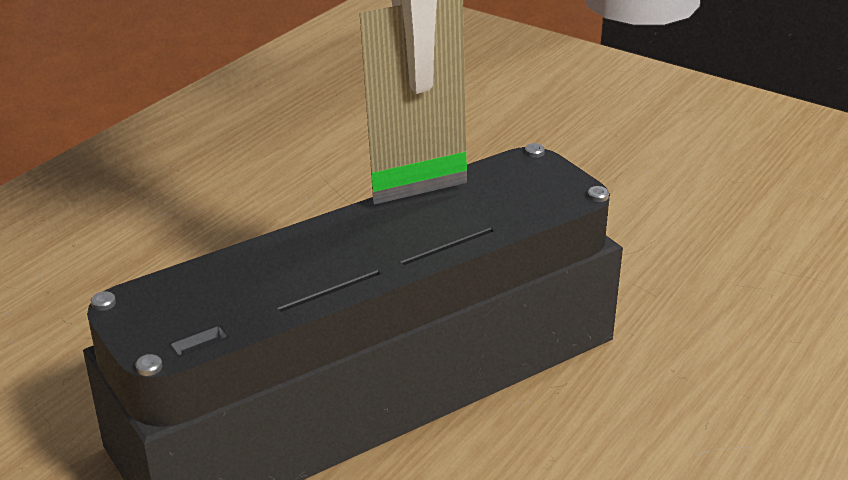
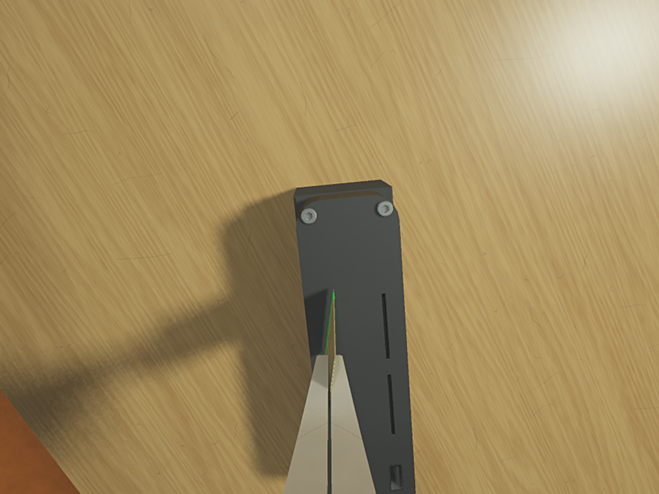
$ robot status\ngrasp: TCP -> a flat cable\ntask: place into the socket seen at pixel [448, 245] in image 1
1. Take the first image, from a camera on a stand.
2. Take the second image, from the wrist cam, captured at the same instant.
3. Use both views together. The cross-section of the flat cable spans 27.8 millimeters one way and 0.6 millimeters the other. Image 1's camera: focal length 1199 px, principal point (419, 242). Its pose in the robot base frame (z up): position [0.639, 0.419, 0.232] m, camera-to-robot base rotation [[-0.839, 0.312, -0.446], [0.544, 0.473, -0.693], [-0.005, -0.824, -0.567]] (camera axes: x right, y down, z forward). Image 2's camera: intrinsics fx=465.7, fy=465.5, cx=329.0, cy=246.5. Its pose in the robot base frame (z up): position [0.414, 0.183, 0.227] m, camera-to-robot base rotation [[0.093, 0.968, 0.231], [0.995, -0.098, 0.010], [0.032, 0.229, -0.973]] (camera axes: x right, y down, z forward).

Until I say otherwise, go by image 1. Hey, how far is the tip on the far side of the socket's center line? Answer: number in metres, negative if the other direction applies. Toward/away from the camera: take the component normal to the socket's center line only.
0.0220

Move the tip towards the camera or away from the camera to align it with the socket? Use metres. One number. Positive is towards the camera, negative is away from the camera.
0.0220

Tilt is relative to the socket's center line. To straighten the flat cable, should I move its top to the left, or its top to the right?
Top to the right

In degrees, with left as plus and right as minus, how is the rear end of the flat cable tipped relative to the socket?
+2°

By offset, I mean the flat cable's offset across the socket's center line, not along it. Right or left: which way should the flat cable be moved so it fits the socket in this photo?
right

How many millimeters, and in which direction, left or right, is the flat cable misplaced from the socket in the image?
7.6 mm, left

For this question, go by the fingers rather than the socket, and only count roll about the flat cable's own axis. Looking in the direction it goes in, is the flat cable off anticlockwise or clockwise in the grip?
clockwise

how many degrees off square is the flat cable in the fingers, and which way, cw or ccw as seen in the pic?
7° cw

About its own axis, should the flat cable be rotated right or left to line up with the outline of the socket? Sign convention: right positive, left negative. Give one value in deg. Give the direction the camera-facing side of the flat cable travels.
12

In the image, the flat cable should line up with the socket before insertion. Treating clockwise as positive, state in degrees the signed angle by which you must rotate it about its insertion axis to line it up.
-12°

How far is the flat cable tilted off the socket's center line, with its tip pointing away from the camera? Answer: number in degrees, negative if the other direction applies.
-1
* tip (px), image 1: (420, 192)
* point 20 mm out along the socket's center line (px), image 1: (449, 181)
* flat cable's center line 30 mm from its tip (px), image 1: (416, 95)
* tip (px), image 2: (329, 321)
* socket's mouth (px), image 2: (385, 327)
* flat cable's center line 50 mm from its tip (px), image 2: (329, 391)
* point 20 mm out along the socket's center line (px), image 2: (393, 348)
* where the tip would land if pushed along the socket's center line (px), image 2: (329, 319)
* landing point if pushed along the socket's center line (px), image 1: (420, 201)

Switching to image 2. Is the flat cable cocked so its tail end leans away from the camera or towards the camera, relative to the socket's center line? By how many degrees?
away, 1°
